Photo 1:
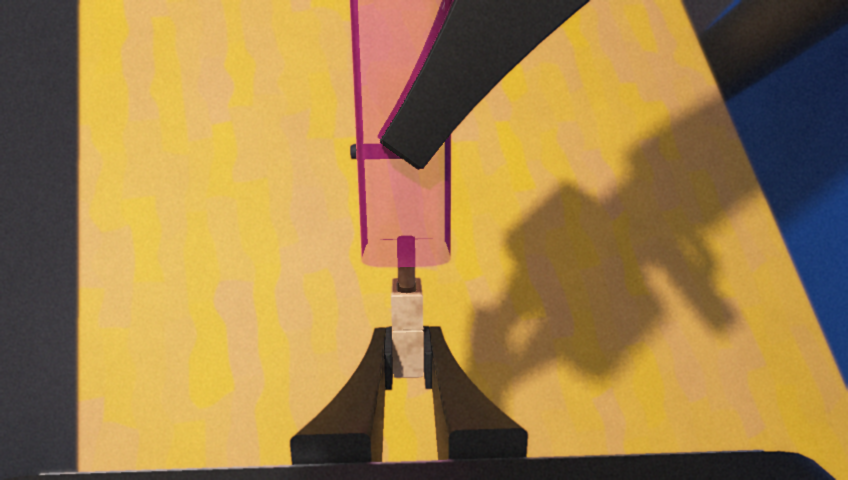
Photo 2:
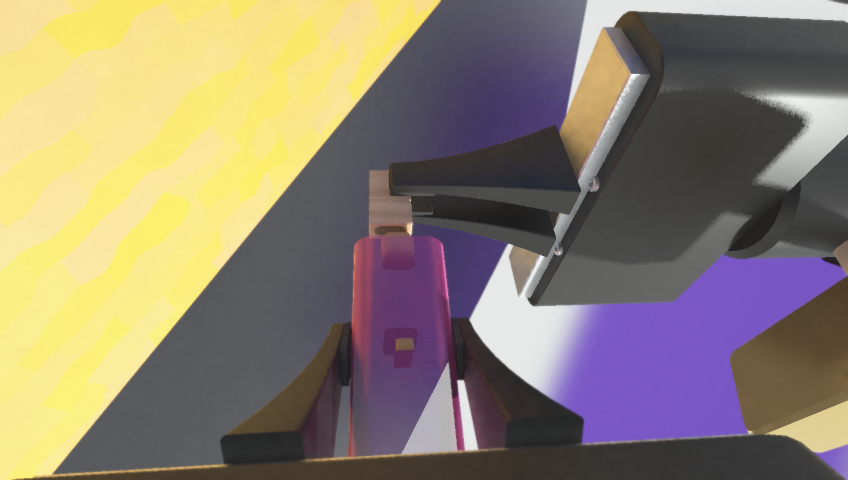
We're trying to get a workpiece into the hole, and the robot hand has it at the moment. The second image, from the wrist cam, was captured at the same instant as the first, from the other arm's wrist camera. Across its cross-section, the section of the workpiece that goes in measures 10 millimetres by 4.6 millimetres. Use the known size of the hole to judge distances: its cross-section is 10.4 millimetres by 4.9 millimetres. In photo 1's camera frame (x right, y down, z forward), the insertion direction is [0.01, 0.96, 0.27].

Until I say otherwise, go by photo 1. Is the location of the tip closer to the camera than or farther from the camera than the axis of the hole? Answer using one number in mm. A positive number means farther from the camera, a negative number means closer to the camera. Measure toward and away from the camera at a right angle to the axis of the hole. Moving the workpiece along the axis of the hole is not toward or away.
-2.1

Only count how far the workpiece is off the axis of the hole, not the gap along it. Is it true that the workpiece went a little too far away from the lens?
No

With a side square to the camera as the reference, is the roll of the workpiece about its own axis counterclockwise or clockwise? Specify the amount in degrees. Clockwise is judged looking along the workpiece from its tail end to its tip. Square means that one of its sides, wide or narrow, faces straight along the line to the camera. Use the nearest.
0°
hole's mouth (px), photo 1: [406, 285]
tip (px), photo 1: [406, 282]
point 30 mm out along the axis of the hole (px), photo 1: [404, 172]
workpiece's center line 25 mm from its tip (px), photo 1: [405, 187]
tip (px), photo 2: [397, 235]
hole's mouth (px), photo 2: [390, 231]
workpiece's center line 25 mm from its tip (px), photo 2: [399, 305]
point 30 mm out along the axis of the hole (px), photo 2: [393, 315]
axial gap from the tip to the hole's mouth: 1.7 mm
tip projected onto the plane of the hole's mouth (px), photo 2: [397, 231]
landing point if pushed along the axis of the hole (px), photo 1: [406, 288]
